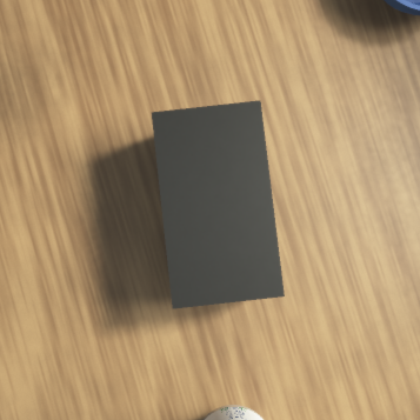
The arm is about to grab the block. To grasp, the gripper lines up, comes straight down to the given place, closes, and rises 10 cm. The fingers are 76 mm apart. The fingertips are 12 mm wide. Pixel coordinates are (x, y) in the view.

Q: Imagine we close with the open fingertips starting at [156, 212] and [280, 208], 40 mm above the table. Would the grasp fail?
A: No
